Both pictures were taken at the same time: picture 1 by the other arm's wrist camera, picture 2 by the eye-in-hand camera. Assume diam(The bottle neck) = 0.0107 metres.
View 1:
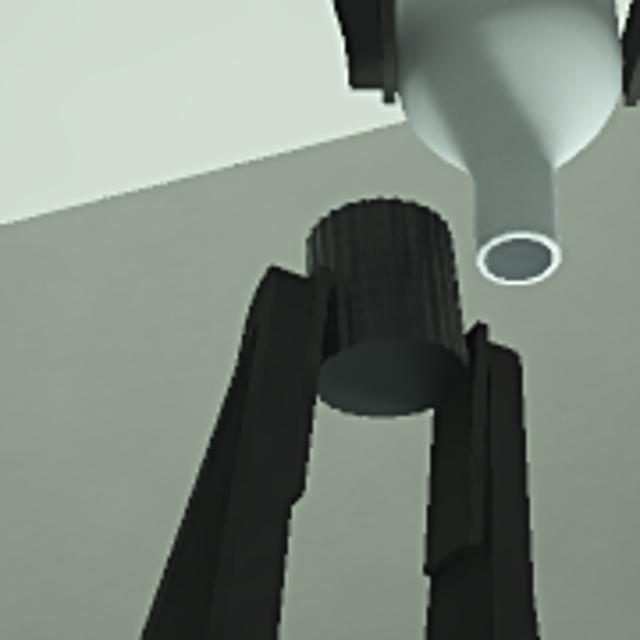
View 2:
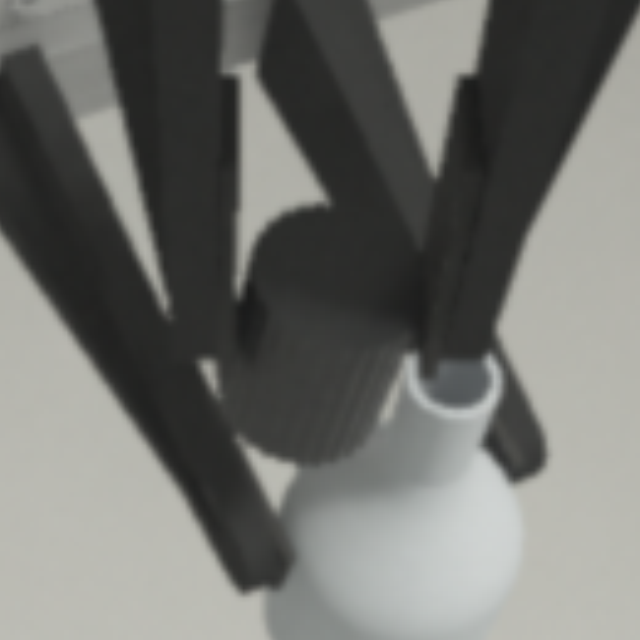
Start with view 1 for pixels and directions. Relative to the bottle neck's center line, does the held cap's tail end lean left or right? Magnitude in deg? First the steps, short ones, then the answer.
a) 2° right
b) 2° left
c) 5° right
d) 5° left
Leading end at [379, 245]
10 mm back along its center line: [385, 313]
If it were straight, that would be at [377, 312]
The difference has a component of 7.4 px right
At about 8.43 px/mm, that's 7.4 / 8.43 = 0.9 mm
Its tail end leans asin(0.9 / 10) = 5° that way, so its leading end points left
=> c
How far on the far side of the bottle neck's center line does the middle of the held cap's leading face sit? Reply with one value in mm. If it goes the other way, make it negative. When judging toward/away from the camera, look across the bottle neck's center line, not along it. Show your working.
View 1: leading end at [379, 245], bottle neck at [518, 260]
View 2: leading end at [298, 396], bottle neck at [453, 376]
Let g be the gap along the axis, d the offset away from view 1's camera, and s the offset to the right in view 1
s ≈ -17.3 mm
In view 1 it looks -2.9 mm out along the axis: 0.79 g + 0.62 d + 0.05 s = -2.9
In view 2 it looks -6.8 mm out along the axis: 0.63 g - 0.52 d + 0.57 s = -6.8
Solving: g = 1.0 mm, d = -4.6 mm
=> -4.6
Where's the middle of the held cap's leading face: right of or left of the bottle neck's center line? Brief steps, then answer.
Leading end at [379, 245], bottle neck at [518, 260]
Gap along the axis ≈ 1.1 mm
Pushed straight on, it lands at [379, 238]
Its miss has a component of 138.7 px left
Scale that way ≈ 8.01 px/mm
Offset = 138.7 / 8.01 = 17.3 mm
=> left
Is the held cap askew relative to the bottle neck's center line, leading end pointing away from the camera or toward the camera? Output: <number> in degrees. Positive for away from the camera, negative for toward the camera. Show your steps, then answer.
If it were straight, the held cap would be seen about 51° from end-on
It's seen about 53° from end-on
Its tail end leans 53 - 51 = 2° away from the camera, so its leading end points toward the camera
=> -2
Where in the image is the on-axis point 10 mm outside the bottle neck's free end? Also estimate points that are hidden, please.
[521, 325]
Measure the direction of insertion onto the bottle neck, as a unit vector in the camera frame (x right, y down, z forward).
[0.00, -0.87, 0.50]
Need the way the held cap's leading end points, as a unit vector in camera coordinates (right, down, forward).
[-0.09, -0.88, 0.47]
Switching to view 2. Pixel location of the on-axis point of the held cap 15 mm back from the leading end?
[330, 303]
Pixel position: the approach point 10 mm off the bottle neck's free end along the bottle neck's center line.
[473, 317]
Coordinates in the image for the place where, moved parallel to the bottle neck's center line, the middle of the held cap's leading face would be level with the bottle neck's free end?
[296, 402]
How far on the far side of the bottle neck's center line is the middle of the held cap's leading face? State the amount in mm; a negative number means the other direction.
-8.5
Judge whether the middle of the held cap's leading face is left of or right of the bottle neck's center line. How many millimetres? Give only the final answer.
left, 15.8 mm
